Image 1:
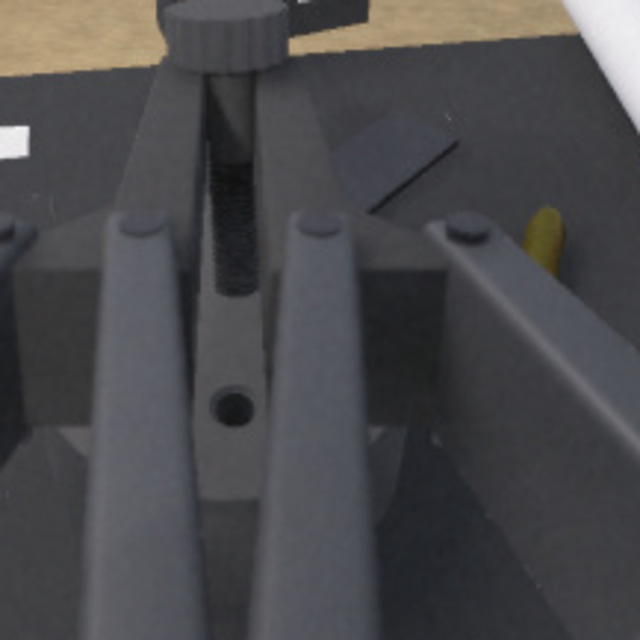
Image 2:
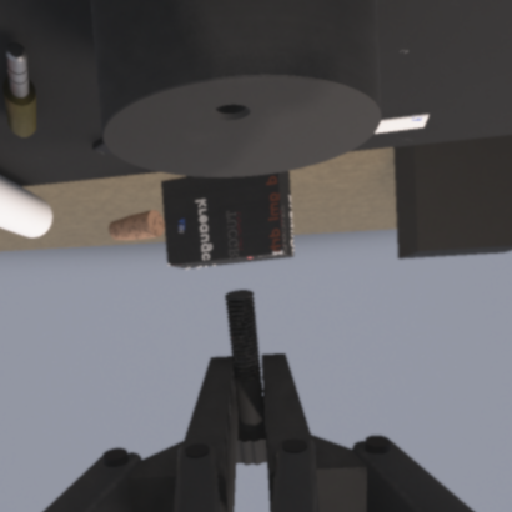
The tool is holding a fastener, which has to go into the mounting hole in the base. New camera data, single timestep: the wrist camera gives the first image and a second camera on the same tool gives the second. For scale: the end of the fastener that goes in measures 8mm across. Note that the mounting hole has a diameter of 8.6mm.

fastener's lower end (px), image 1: (237, 288)
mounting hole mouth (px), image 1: (235, 406)
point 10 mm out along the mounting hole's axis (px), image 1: (234, 376)
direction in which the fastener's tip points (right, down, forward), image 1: [0.04, 0.96, 0.28]
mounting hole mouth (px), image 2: (230, 112)
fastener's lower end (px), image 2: (239, 293)
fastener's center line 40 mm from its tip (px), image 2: (252, 423)
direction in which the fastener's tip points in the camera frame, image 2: [-0.09, -0.90, -0.42]
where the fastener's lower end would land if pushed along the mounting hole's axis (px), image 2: (225, 92)
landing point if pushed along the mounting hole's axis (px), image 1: (238, 464)

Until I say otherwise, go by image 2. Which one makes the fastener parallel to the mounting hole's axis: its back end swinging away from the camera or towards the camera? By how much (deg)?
towards, 19.8°

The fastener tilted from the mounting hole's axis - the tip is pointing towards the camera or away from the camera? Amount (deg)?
towards, 19.8°

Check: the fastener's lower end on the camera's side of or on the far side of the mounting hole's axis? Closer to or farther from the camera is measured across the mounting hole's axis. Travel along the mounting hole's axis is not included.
camera's side

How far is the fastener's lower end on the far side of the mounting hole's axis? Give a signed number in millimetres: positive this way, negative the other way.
-13.6

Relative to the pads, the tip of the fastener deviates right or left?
left

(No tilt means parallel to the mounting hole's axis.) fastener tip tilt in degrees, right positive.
-2.0

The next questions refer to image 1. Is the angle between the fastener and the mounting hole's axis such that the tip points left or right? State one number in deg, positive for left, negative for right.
-1.4

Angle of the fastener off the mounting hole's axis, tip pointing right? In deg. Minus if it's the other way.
+1.4
